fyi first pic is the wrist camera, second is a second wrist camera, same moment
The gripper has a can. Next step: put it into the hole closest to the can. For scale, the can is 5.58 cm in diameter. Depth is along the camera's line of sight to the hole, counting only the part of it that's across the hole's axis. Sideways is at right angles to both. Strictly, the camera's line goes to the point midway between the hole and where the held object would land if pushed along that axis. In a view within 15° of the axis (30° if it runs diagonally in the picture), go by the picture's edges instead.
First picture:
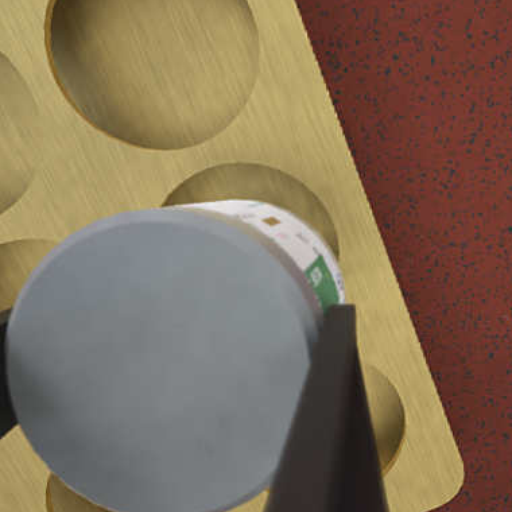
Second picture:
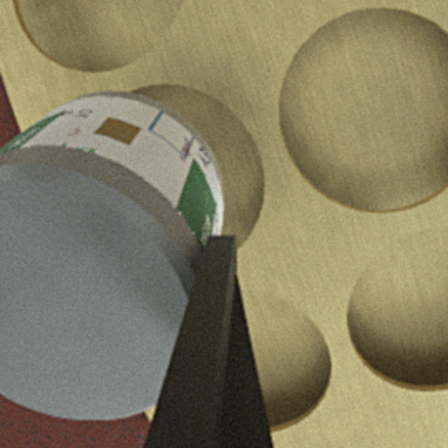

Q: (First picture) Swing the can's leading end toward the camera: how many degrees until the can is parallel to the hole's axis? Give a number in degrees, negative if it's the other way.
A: 3.8

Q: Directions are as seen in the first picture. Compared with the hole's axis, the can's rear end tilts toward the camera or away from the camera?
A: toward

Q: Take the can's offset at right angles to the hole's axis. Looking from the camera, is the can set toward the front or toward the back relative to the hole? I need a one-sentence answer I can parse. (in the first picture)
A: It is set toward the back.

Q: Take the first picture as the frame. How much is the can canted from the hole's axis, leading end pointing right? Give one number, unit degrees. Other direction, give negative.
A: 9.5

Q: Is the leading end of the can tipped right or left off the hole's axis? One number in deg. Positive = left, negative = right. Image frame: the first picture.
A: -9.5

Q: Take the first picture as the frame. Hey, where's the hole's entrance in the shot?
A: (245, 256)

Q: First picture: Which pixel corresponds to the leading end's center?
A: (246, 300)

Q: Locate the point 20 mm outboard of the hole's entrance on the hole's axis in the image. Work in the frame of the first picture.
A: (235, 274)

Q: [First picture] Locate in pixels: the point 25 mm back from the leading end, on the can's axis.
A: (217, 324)

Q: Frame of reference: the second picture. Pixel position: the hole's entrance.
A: (167, 182)

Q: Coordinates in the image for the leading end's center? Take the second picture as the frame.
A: (120, 192)

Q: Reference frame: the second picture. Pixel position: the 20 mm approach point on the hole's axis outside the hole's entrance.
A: (147, 199)

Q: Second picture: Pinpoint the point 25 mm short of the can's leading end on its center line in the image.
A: (94, 235)

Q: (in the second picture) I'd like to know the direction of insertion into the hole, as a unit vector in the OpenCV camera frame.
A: [0.13, -0.20, 0.97]

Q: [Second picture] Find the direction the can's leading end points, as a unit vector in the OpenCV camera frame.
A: [0.01, -0.33, 0.95]

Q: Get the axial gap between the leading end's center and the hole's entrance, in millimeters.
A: 29.9 mm

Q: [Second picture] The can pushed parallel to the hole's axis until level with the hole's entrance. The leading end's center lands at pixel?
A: (154, 167)

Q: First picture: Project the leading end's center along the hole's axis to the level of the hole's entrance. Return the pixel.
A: (258, 269)

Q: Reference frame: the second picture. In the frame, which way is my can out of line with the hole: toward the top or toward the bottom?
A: top

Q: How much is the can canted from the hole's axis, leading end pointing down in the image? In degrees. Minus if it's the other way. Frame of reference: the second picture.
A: -7.5

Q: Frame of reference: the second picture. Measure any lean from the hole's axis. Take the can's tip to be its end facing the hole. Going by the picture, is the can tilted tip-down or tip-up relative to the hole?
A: tip-up
